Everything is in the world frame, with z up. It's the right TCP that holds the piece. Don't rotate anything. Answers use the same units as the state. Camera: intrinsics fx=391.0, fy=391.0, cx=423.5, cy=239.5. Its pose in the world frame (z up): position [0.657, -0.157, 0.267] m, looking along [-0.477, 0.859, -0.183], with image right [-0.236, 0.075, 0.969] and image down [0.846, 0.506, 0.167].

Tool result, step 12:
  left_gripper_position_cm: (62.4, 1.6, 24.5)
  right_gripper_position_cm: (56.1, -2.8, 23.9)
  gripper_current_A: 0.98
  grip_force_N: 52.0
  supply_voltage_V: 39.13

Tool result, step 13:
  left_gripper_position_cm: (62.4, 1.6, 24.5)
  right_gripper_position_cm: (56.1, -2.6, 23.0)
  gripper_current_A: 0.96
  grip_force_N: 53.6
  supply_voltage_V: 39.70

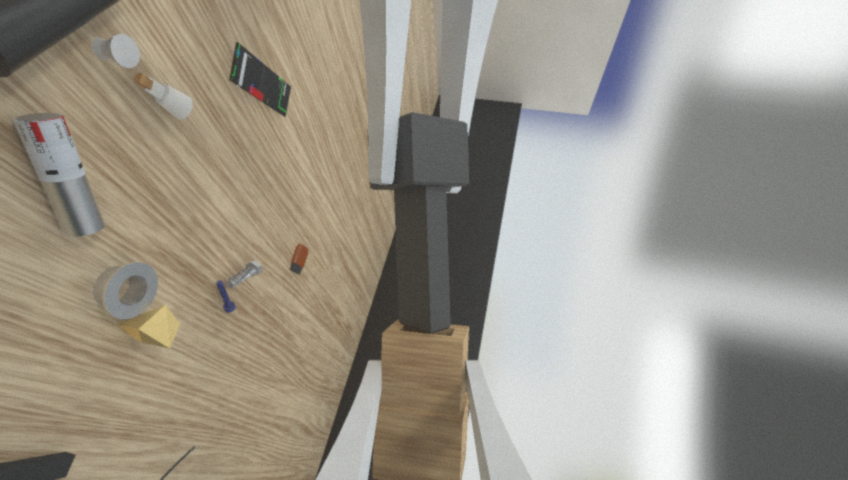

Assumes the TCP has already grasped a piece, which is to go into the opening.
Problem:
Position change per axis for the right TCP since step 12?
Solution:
(0.0, 0.2, -0.9)
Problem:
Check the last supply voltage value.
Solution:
39.70 V
